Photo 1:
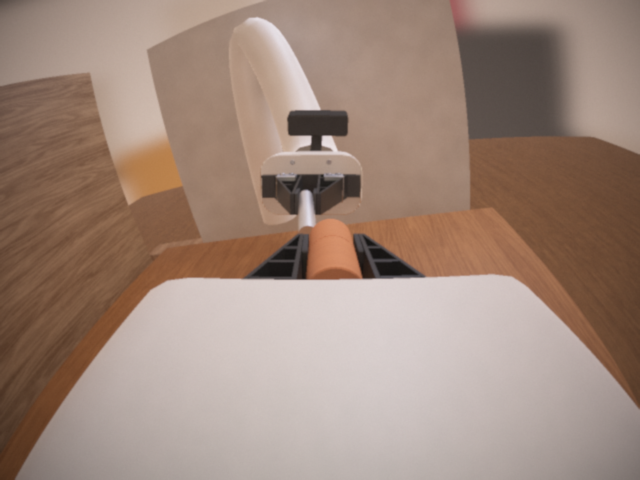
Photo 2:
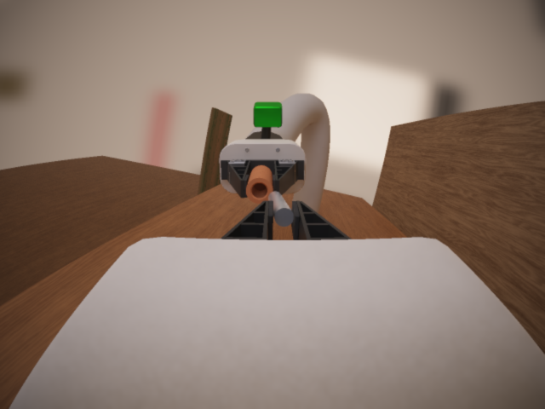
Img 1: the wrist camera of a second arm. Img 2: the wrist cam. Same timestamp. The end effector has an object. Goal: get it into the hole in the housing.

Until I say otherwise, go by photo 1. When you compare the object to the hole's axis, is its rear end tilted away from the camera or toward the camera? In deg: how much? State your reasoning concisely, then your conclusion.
Tip at (307, 233)
50 mm back along its center line: (305, 199)
If it were straight, that would be at (310, 208)
The difference has a component of 9.1 px toward the camera
At about 1.37 px/mm, that's 9.1 / 1.37 = 6.6 mm
Its rear end leans asin(6.6 / 50) = 8° that way, so its tip points away from the camera
Answer: 8° toward
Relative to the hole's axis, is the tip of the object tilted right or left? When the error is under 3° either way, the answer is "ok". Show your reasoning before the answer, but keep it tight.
Tip at (307, 233)
50 mm back along its center line: (305, 199)
If it were straight, that would be at (310, 208)
The difference has a component of 4.5 px left
At about 1.42 px/mm, that's 4.5 / 1.42 = 3.2 mm
Its rear end leans asin(3.2 / 50) = 4° that way, so its tip points right
Answer: Right
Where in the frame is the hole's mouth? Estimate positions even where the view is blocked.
(330, 238)
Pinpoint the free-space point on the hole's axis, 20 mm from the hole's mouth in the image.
(329, 225)
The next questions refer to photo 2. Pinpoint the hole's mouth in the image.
(259, 191)
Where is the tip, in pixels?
(275, 198)
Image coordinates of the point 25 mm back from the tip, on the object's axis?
(278, 205)
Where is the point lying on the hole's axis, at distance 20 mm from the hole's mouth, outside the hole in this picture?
(258, 199)
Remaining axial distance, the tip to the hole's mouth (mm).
12.0 mm
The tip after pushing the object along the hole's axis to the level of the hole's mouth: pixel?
(274, 193)
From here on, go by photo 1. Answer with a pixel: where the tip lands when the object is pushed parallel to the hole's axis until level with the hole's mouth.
(306, 242)
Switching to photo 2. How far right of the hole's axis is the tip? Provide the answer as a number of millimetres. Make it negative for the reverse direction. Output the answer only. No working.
+12.0
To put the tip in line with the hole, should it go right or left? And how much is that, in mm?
12.0 mm left
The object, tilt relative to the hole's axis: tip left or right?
Left
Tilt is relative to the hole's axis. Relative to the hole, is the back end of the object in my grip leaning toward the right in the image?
Yes
